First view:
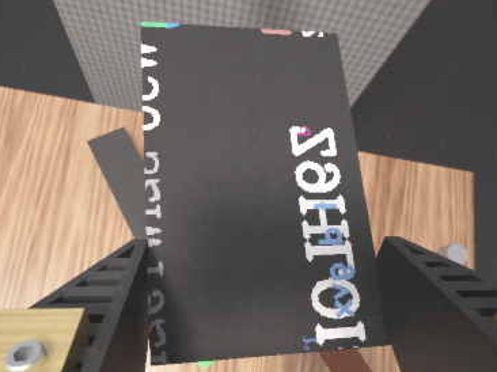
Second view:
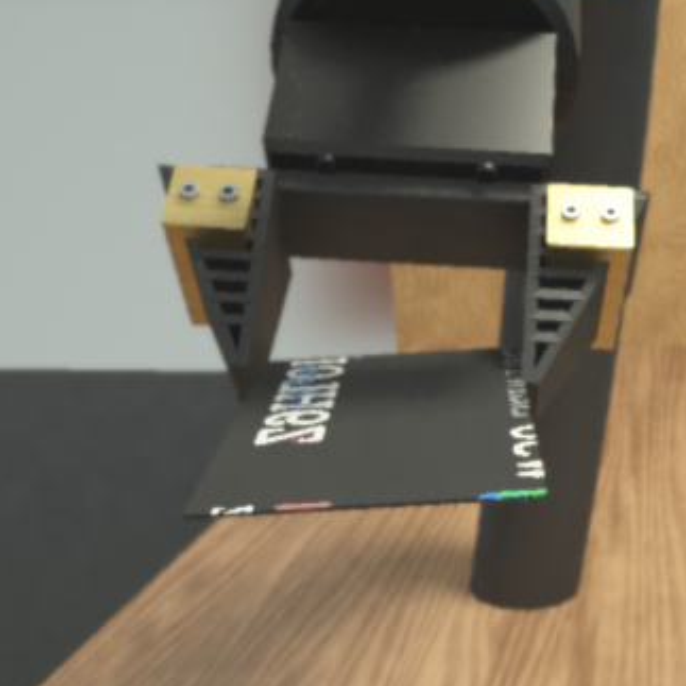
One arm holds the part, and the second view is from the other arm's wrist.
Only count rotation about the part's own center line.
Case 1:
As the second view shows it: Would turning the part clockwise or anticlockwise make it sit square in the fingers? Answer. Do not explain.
clockwise
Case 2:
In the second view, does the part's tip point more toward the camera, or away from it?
toward
